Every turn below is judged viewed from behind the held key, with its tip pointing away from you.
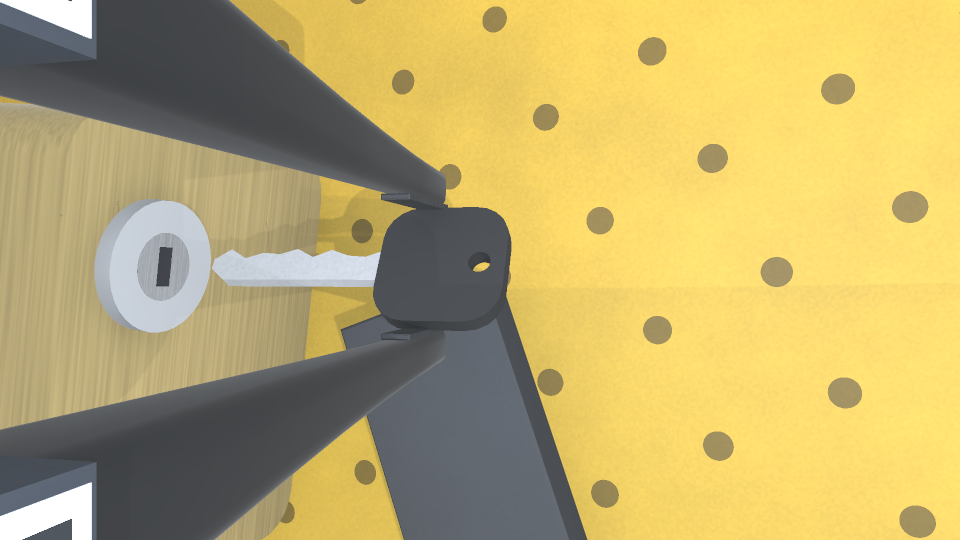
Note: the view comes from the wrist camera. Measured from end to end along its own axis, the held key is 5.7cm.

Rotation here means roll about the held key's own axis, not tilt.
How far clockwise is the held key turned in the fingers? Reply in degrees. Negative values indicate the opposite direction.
+30.2

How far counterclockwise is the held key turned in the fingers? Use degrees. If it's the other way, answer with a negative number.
-30.2
